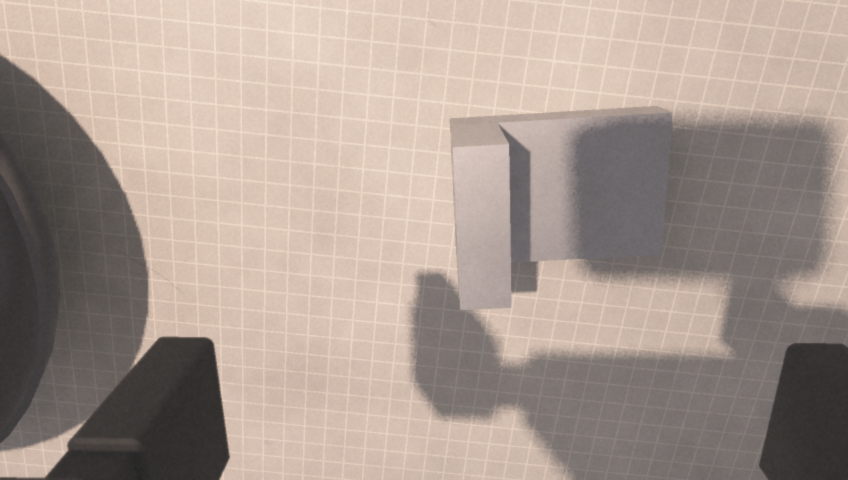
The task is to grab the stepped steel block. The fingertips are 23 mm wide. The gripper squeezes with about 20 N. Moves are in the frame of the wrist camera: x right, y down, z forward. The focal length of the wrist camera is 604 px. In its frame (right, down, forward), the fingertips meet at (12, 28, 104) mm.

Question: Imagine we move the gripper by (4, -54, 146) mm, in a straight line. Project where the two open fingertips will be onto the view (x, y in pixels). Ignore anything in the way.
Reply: (348, 177) and (576, 178)

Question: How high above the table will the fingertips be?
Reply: -8 mm

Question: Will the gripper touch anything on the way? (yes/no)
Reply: yes

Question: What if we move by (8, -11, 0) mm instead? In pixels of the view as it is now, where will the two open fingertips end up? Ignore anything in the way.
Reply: (267, 335) and (815, 340)

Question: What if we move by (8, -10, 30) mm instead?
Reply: (305, 321) and (729, 325)
